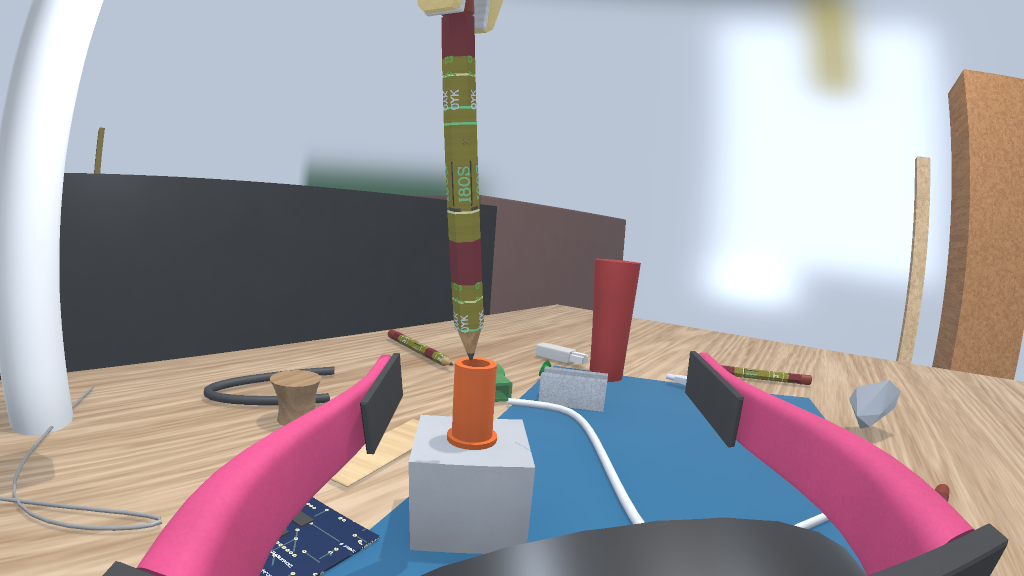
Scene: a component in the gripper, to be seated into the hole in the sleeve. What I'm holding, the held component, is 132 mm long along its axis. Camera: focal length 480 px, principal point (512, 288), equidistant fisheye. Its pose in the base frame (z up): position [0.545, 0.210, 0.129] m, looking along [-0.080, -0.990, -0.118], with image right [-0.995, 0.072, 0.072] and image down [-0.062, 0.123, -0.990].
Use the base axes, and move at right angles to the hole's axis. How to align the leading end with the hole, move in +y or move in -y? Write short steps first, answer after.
Move right ≈ 1.9 mm, along [-1.00, 0.01, 0.00]
Move away from the camera ≈ 14.6 mm, along [-0.01, -1.00, 0.00]
y: 1.9 × 0.01 + 14.6 × -1.0 = -14.6 mm
So: -y
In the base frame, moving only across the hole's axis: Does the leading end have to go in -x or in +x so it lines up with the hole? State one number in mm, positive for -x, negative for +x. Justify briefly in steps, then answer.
Move right ≈ 1.9 mm, along [-1.00, 0.01, 0.00]
Move away from the camera ≈ 14.6 mm, along [-0.01, -1.00, 0.00]
x: 1.9 × -1.0 + 14.6 × -0.01 = -2.0 mm
So: 2.0
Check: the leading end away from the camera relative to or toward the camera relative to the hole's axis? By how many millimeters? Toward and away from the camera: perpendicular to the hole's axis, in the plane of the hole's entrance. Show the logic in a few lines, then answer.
Leading end at (471, 359), hole at (475, 363)
Gap along the axis ≈ 5.4 mm
Pushed straight in, it lands at (470, 373)
Its miss has a component of 10.9 px toward the camera
Scale that way ≈ 0.74 px/mm
Offset = 10.9 / 0.74 = 14.7 mm
So: toward, 14.7 mm
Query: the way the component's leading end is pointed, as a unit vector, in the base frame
[-0.10, -0.20, -0.97]
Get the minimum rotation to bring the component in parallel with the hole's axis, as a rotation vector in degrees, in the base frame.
[12, -6, 0]
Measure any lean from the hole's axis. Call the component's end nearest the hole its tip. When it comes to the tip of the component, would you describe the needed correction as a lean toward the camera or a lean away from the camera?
Toward
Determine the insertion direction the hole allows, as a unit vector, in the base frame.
[0.00, 0.00, -1.00]
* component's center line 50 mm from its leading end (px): (464, 224)
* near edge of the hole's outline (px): (475, 367)
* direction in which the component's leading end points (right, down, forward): [0.02, 0.95, 0.32]
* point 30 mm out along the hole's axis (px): (480, 288)
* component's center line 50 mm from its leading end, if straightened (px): (479, 222)
